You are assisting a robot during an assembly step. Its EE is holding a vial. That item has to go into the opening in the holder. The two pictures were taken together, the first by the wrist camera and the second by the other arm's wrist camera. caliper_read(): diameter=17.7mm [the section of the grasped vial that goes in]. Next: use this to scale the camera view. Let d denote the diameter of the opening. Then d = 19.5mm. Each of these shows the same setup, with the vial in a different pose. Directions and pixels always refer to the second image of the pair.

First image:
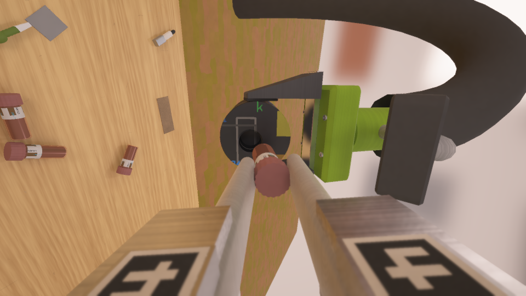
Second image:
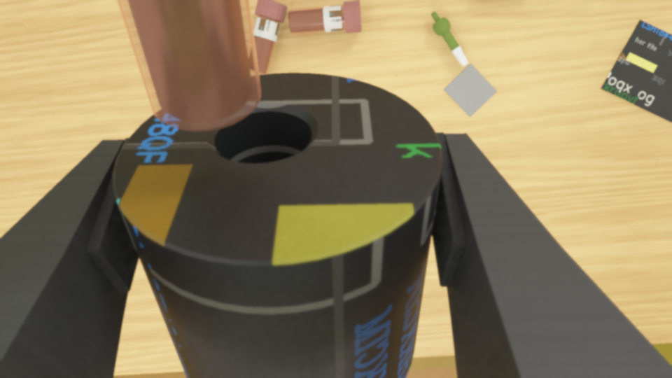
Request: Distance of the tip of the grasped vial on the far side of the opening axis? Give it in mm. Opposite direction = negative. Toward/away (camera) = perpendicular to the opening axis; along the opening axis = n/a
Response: -9
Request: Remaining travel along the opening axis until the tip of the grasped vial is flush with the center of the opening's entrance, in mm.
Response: 12 mm

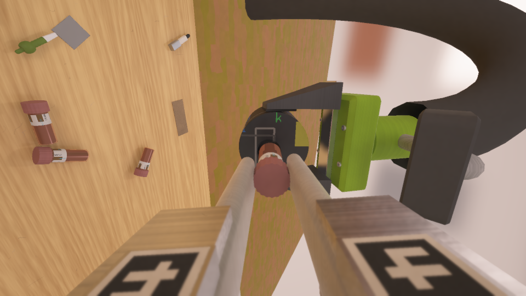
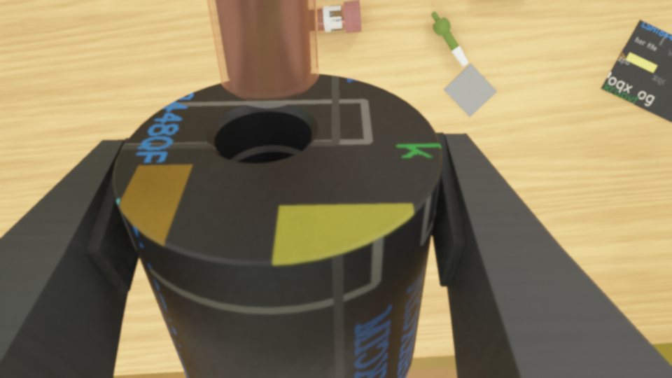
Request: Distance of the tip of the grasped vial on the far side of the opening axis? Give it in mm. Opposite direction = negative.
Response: -1
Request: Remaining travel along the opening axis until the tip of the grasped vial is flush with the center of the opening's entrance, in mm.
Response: 11 mm

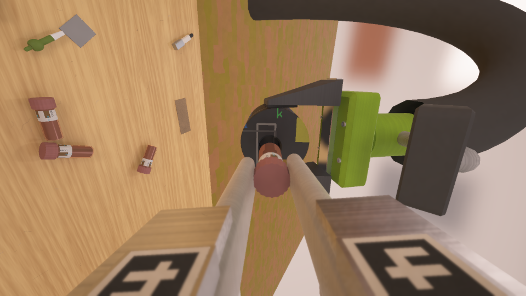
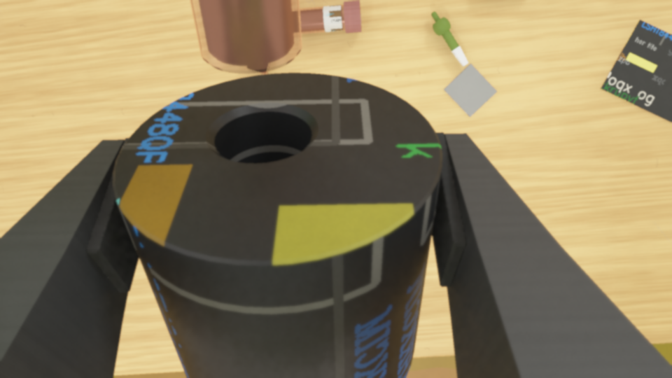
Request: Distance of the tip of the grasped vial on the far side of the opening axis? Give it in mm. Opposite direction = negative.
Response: 0
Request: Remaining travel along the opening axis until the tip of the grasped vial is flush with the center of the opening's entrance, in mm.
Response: 16 mm

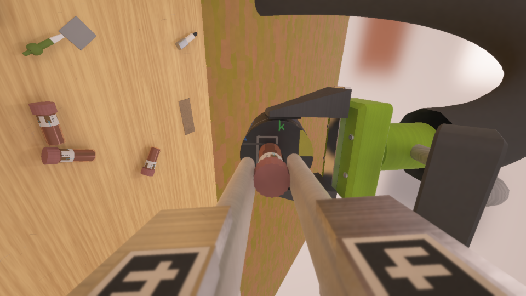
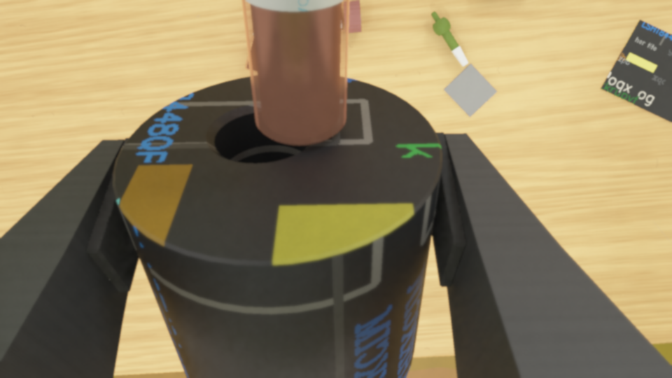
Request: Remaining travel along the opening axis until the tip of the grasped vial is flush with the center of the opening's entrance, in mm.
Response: 1 mm
